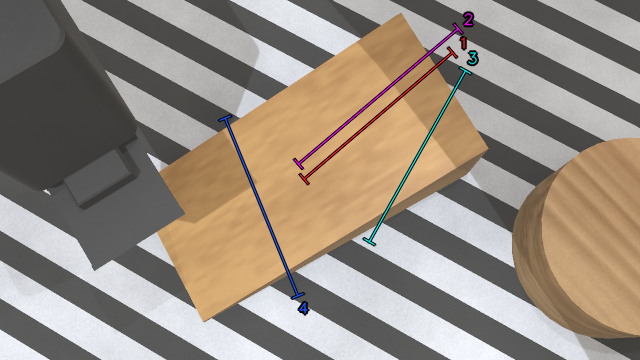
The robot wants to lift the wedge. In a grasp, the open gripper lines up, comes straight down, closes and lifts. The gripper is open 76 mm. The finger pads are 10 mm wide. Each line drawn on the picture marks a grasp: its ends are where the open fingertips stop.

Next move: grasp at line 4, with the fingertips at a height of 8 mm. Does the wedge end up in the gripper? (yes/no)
yes
